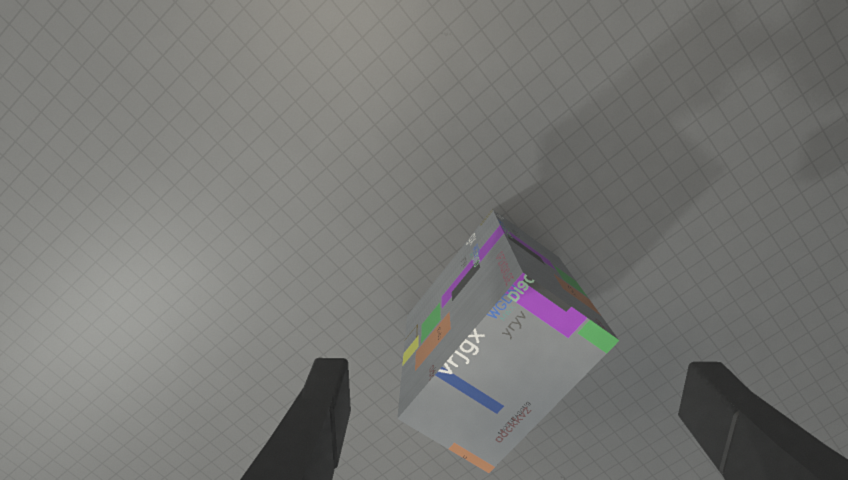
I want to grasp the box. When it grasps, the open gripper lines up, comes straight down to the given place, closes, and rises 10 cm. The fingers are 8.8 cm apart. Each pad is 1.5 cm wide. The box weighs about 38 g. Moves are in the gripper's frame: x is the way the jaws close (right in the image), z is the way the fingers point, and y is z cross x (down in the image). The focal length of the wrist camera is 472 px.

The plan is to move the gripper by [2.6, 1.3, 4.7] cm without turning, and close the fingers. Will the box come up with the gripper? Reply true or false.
false

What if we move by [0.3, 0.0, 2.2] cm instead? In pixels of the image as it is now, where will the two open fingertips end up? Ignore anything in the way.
[372, 341] and [656, 344]

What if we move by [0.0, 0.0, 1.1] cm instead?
[356, 361] and [662, 365]

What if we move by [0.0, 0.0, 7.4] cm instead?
[378, 276] and [591, 277]

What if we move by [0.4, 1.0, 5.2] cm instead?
[384, 323] and [618, 326]

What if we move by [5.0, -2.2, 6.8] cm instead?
[503, 230] and [732, 232]

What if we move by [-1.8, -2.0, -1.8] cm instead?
[251, 357] and [658, 361]
